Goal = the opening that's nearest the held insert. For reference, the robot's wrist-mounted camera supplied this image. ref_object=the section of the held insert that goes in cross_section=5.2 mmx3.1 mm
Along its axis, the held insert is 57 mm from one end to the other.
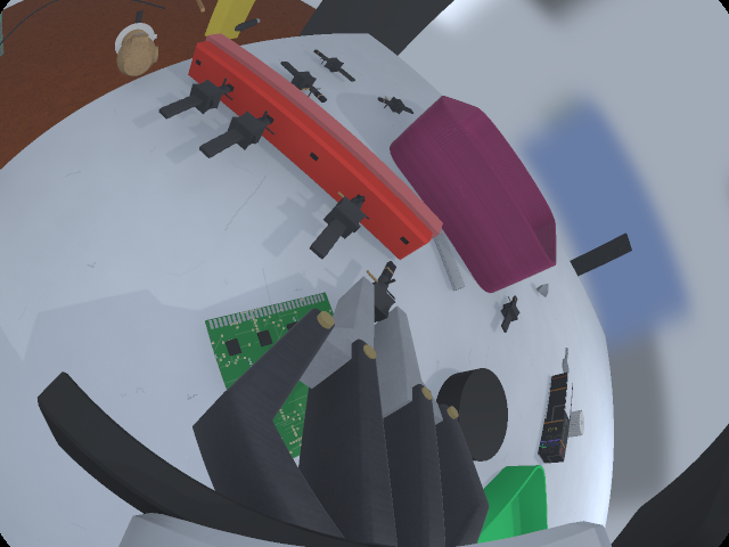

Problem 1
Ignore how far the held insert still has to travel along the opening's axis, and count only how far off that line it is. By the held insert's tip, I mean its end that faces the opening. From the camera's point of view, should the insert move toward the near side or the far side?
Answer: Toward the near side.
